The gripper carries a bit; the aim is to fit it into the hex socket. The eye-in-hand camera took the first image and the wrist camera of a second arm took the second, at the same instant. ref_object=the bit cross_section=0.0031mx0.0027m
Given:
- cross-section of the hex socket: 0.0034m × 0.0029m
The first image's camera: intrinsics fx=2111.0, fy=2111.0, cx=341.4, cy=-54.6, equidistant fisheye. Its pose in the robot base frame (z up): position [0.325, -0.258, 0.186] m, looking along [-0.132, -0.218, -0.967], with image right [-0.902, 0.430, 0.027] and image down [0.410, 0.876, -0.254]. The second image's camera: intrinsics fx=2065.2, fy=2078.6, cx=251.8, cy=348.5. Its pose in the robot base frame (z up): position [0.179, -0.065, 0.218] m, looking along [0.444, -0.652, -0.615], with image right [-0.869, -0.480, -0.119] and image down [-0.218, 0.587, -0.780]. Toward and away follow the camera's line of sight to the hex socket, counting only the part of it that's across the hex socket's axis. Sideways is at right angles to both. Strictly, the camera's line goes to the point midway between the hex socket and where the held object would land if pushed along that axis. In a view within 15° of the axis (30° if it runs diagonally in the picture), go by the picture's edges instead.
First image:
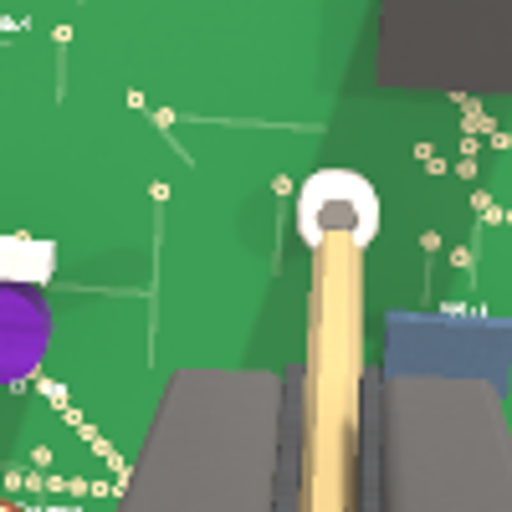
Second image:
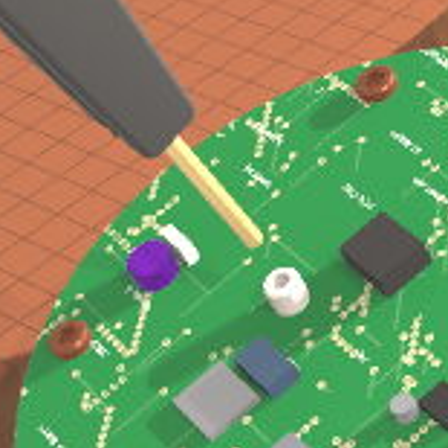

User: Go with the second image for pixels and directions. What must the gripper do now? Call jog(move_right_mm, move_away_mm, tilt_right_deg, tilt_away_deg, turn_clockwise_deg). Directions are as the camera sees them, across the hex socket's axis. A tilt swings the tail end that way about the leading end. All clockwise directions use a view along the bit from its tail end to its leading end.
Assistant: jog(0.1, 0.0, 7, 1, 2)
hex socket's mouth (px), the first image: (337, 219)
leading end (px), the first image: (337, 249)
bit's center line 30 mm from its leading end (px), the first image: (330, 439)
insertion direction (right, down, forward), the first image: [0.00, -0.08, 1.00]
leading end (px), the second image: (255, 240)
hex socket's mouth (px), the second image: (280, 280)
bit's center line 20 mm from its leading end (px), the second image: (185, 160)
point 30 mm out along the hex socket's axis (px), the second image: (197, 144)
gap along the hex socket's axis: 9.3 mm
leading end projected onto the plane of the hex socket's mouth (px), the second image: (279, 281)
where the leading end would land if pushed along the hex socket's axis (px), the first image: (337, 220)
